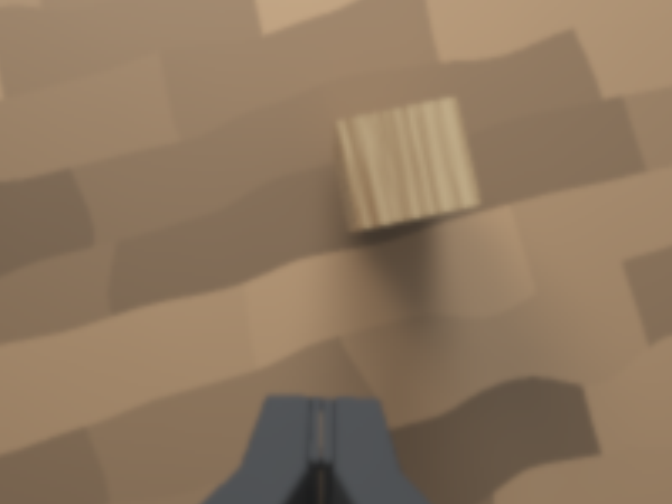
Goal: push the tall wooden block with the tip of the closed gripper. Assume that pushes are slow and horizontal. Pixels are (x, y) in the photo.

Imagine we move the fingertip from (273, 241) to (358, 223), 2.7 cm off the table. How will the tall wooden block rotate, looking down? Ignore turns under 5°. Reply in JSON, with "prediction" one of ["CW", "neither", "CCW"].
{"prediction": "CCW"}
